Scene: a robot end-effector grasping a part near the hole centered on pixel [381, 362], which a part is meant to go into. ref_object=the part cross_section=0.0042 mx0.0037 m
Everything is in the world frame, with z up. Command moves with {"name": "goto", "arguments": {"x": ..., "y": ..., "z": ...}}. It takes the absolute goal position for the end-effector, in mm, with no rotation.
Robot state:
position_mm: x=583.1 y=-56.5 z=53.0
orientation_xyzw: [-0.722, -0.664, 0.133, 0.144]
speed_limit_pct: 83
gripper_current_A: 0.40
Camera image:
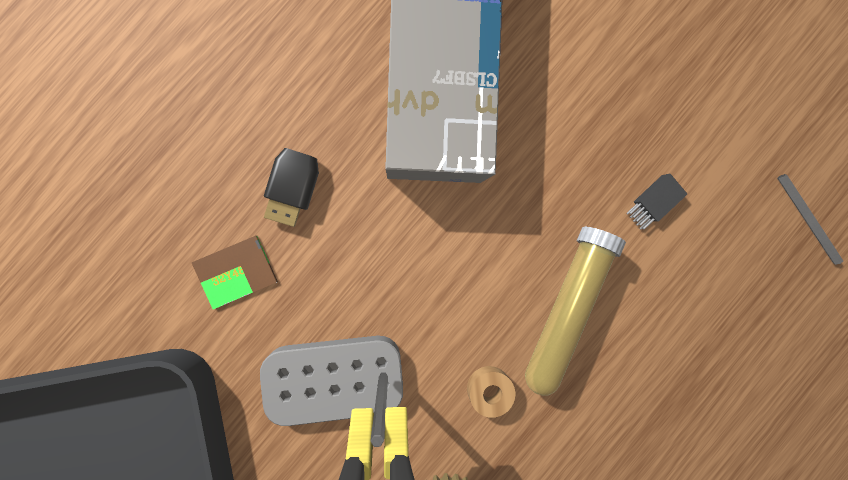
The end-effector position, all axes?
x=583.1 y=-56.5 z=53.0

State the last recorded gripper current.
0.40 A
